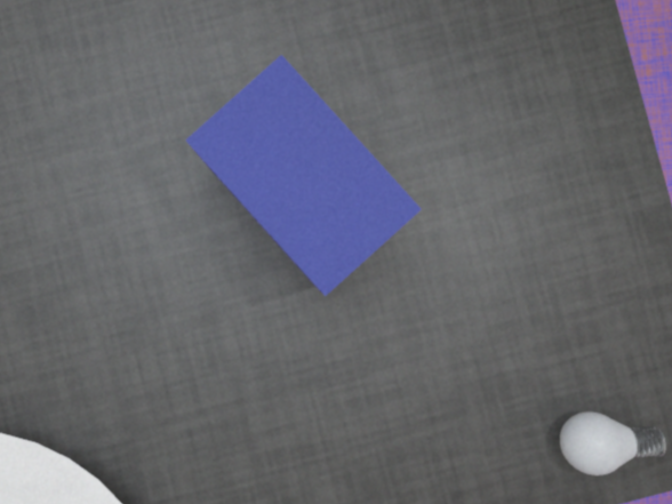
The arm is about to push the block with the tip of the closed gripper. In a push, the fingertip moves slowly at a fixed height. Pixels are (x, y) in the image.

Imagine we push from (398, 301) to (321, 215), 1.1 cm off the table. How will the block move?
It slides along with almost no turn.
